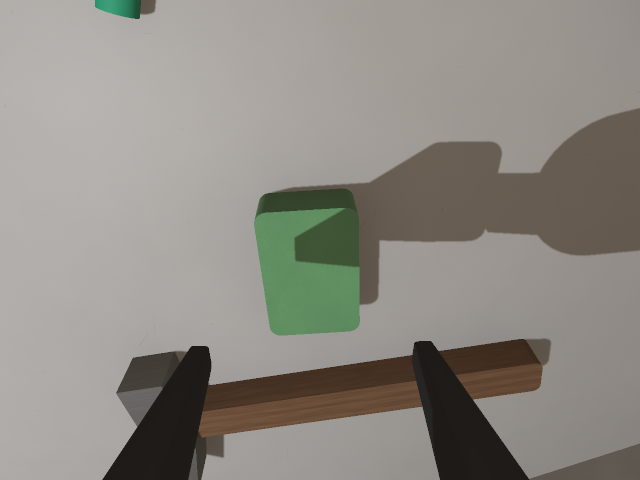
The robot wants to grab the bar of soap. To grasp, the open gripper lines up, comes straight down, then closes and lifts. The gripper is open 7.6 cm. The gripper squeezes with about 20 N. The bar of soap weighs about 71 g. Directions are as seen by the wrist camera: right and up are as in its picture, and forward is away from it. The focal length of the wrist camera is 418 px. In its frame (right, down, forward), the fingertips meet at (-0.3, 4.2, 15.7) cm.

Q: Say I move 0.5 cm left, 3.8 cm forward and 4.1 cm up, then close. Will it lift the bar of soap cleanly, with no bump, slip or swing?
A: No.
